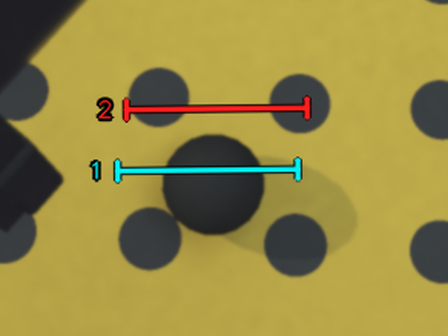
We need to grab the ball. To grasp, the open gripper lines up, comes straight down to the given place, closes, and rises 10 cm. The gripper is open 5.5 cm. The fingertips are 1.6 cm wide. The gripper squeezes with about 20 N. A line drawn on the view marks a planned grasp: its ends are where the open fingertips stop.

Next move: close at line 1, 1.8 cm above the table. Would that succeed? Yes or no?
Yes
